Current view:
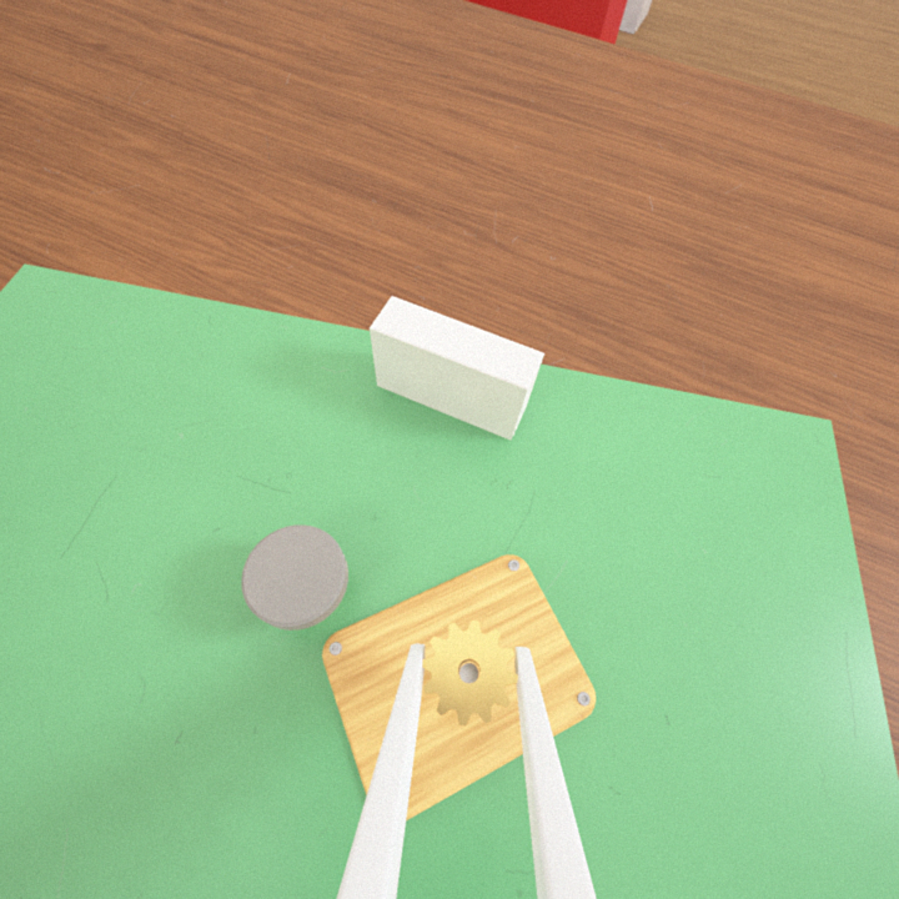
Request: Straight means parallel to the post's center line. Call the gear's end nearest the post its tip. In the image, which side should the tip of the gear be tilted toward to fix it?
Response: Left
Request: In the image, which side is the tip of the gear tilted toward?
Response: Right
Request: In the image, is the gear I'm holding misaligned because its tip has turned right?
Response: Yes
